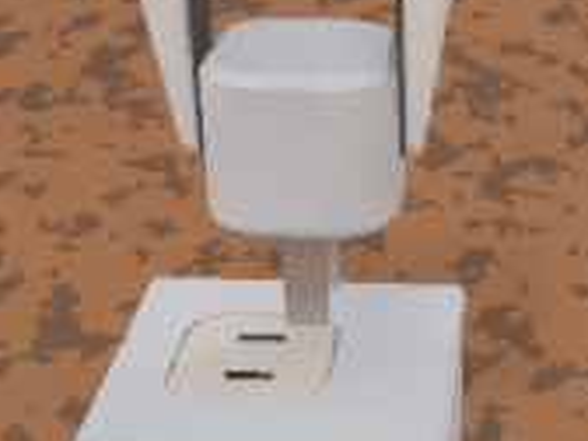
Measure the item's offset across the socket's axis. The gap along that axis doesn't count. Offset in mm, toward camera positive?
2.8 mm
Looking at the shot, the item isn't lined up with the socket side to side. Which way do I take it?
Left
